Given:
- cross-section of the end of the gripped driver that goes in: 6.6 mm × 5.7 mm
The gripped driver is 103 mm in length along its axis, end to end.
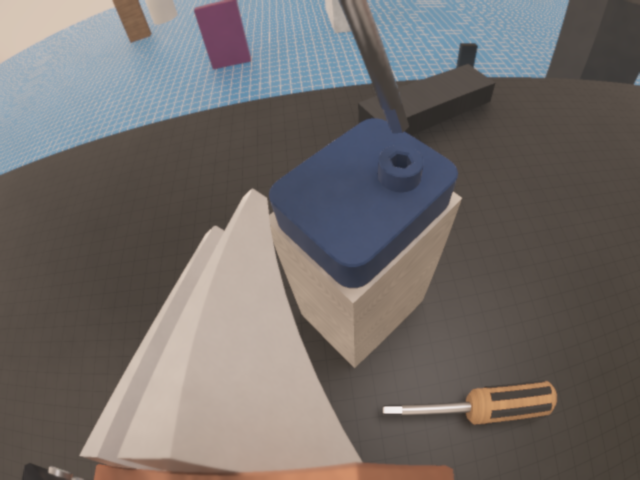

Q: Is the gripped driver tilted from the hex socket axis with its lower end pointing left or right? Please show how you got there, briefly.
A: Lower end at (399, 127)
30 mm back along its center line: (370, 46)
If it were straight, that would be at (405, 42)
The difference has a component of 34.3 px left
At about 3.87 px/mm, that's 34.3 / 3.87 = 8.9 mm
Its tail end leans asin(8.9 / 30) = 17° that way, so its lower end points right
Answer: Right

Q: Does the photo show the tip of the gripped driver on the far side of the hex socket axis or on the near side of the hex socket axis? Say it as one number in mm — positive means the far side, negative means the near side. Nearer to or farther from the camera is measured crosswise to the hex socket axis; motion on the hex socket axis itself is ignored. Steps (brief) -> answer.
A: Lower end at (399, 127), hex socket at (401, 159)
Gap along the axis ≈ 12.0 mm
Pushed straight in, it lands at (396, 154)
Its miss has a component of 4.3 px to the far side
Scale that way ≈ 2.1 px/mm
Offset = 4.3 / 2.1 = 2.0 mm
Answer: 2.0
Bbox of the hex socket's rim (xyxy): [391, 152, 411, 166]
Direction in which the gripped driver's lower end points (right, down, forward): [0.38, 0.51, 0.77]
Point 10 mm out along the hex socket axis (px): (403, 137)
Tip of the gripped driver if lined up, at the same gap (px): (404, 132)
